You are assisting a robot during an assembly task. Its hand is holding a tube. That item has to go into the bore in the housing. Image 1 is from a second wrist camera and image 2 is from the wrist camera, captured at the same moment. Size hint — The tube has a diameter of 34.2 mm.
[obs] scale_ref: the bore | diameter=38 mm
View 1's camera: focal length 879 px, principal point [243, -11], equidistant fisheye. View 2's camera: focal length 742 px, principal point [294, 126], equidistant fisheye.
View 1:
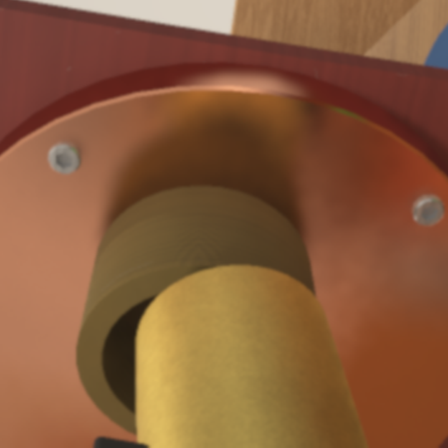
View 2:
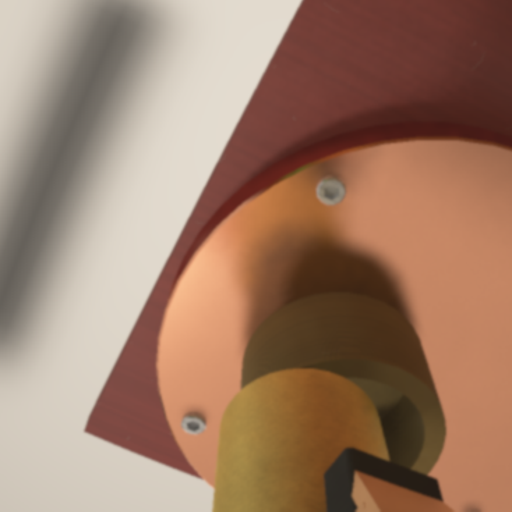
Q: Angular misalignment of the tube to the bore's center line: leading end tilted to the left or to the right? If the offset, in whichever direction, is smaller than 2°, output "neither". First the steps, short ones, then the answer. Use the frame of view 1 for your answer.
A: Leading end at [233, 344]
20 mm back along its center line: [245, 420]
If it were straight, that would be at [235, 421]
The difference has a component of 10.2 px to the right
At about 6.36 px/mm, that's 10.2 / 6.36 = 1.6 mm
Its rear end leans asin(1.6 / 20) = 5° that way, so its leading end points to the left
Answer: left
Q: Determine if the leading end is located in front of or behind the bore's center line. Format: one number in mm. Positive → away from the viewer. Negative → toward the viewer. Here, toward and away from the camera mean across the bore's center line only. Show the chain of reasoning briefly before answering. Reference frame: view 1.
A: View 1: leading end at [233, 344], bore at [200, 366]
View 2: leading end at [300, 436], bore at [342, 443]
Let g be the gap along the axis, d the offset away from view 1's camera, and s the offset to the right in view 1
s ≈ 6.0 mm
In view 1 it looks -4.1 mm out along the axis: 0.65 g + 0.76 d - 0.02 s = -4.1
In view 2 it looks -8.7 mm across the axis (right is positive): 0.9 d + 0.43 s = -8.7
Solving: g = 8.5 mm, d = -12.5 mm
Answer: -12.5
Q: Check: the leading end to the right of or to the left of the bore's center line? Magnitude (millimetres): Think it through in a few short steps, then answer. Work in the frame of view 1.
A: Leading end at [233, 344], bore at [200, 366]
Gap along the axis ≈ 8.3 mm
Pushed straight in, it lands at [232, 316]
Its miss has a component of 32.2 px to the right
Scale that way ≈ 5.33 px/mm
Offset = 32.2 / 5.33 = 6.0 mm
Answer: right, 6.0 mm
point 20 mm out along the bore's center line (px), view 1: [198, 438]
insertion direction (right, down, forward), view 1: [-0.03, -0.28, 0.96]
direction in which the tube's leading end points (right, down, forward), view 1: [-0.11, -0.27, 0.96]
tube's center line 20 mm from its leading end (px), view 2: [304, 495]
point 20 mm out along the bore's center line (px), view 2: [350, 504]
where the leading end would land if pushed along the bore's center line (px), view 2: [299, 412]
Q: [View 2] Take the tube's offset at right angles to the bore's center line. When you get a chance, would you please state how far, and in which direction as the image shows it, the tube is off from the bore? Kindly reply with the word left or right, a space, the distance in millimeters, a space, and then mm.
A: left 9.1 mm
